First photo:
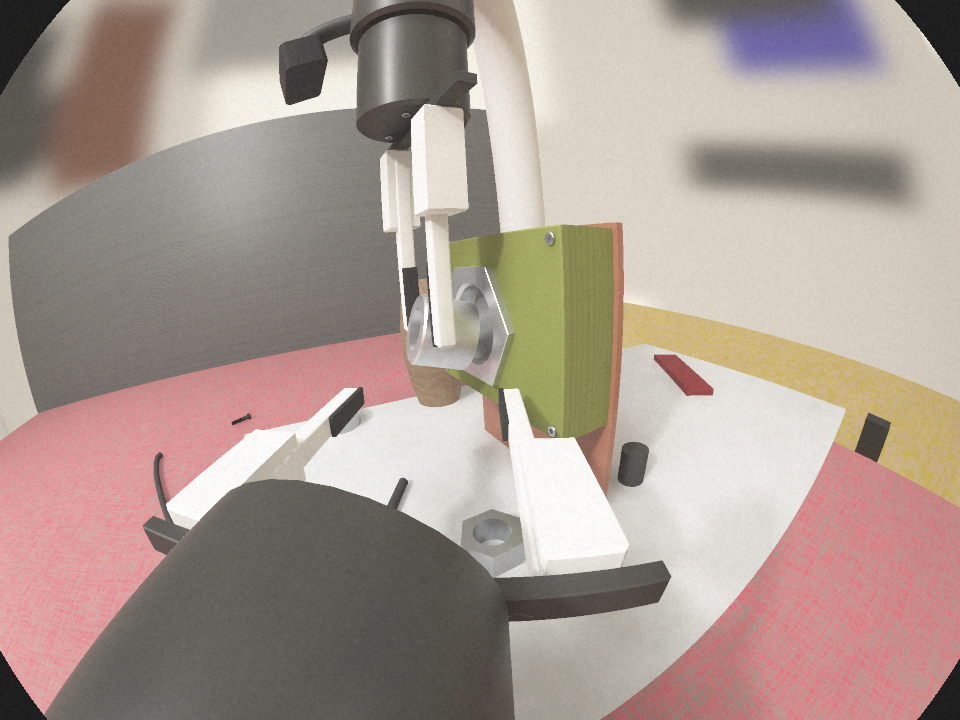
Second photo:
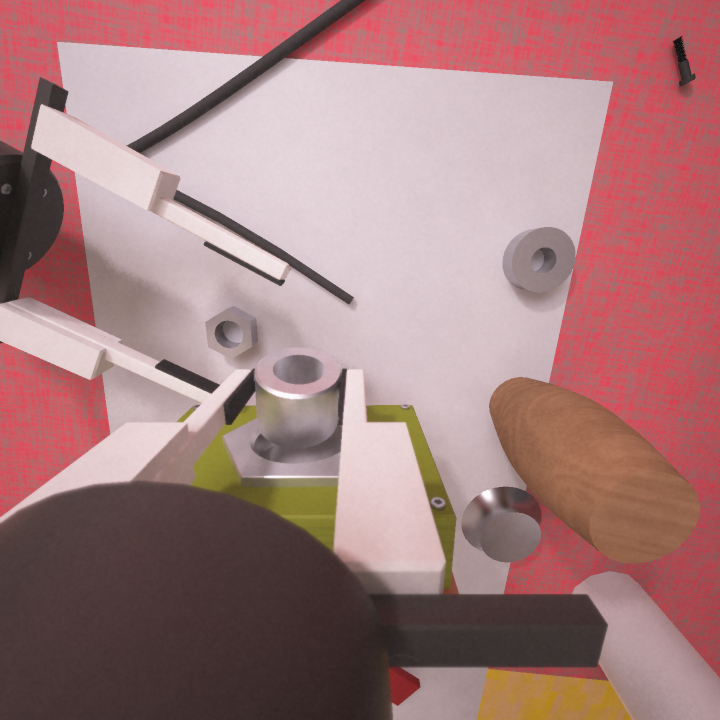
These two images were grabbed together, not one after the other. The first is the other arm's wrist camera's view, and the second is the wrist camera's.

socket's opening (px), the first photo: (471, 324)
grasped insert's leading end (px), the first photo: (465, 336)
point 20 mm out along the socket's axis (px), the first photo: (440, 329)
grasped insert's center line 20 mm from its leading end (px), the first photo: (432, 331)
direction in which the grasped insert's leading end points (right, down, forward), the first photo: [0.90, 0.10, 0.43]
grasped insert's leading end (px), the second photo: (298, 418)
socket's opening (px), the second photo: (301, 435)
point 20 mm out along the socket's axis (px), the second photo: (300, 397)
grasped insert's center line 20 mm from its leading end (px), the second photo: (298, 387)
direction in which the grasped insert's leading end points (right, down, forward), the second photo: [-0.10, 0.84, 0.53]
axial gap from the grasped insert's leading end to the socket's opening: 6 mm
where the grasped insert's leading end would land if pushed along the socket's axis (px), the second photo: (298, 429)
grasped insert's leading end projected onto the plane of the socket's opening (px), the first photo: (474, 334)

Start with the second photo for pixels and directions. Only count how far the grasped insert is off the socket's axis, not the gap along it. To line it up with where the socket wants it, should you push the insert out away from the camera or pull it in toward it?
Pull in

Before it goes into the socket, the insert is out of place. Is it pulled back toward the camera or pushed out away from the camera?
Pushed out

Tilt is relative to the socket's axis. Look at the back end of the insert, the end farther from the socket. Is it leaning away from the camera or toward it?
Toward it

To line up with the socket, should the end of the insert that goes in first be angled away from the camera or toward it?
toward

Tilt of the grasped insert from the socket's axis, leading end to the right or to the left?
left

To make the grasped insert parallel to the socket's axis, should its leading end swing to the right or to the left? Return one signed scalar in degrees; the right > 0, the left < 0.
+3

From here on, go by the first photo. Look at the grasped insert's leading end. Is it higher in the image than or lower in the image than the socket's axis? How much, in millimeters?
lower, 6 mm

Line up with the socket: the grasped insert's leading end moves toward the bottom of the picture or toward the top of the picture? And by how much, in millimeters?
up, 6 mm

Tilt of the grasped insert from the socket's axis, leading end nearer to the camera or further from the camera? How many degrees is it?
nearer, 2°

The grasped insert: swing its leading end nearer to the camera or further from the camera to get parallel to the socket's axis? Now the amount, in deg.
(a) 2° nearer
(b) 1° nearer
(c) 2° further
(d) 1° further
c
